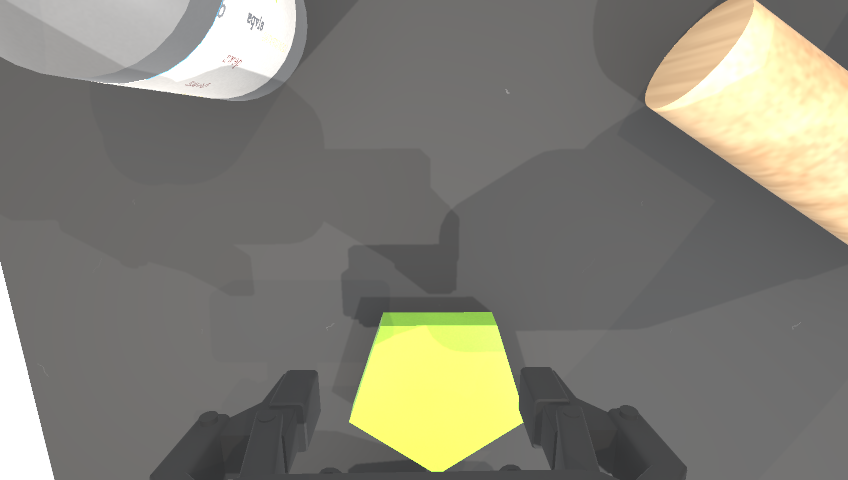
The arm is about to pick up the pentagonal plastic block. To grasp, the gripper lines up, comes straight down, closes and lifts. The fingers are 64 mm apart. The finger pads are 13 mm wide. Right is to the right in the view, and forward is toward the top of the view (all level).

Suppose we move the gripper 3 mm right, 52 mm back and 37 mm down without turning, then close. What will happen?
It slips out as the fingers close.

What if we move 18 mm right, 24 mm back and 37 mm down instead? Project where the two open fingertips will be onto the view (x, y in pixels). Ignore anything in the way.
[386, 390] and [539, 388]

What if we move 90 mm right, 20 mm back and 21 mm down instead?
[571, 402] and [737, 400]

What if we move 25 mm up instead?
[299, 446] and [539, 442]
